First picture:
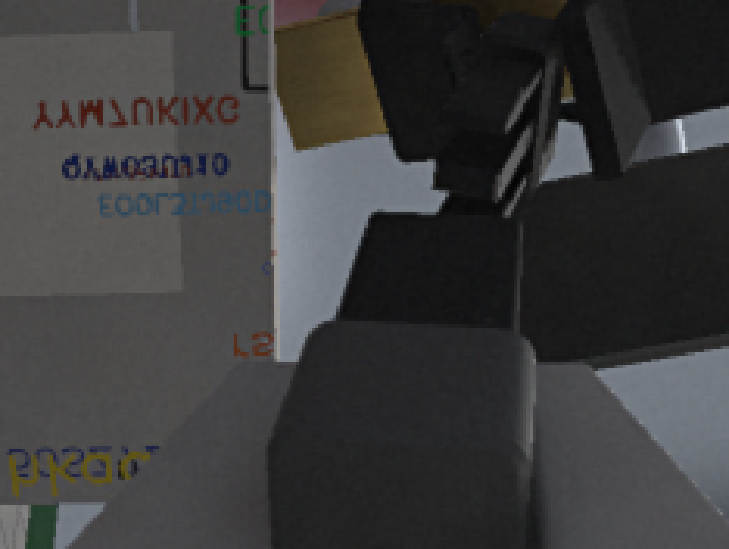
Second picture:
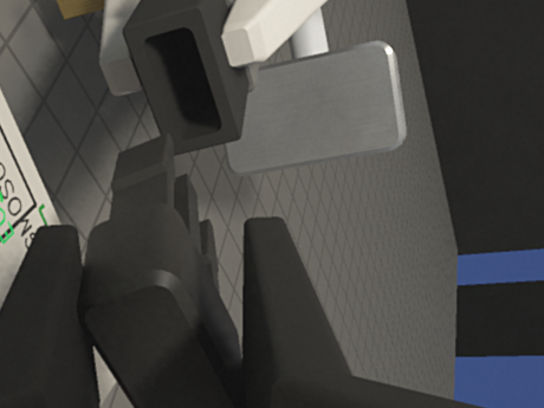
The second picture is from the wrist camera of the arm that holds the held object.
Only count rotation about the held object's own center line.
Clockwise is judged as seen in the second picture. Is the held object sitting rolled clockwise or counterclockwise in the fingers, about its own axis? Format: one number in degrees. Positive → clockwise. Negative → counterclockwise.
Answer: -21
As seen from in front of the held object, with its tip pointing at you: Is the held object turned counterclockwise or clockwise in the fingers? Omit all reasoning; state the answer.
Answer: Clockwise
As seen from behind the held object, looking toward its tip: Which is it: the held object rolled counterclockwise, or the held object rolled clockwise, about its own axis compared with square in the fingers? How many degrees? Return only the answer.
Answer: Counterclockwise, 21°
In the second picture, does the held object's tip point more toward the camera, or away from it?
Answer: Away
